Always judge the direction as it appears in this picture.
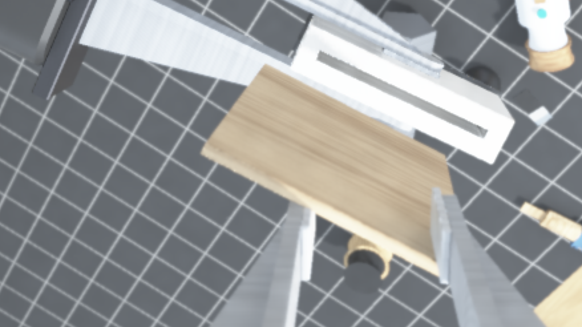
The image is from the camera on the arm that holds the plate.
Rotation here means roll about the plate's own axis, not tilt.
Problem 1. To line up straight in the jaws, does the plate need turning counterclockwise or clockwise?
Counterclockwise
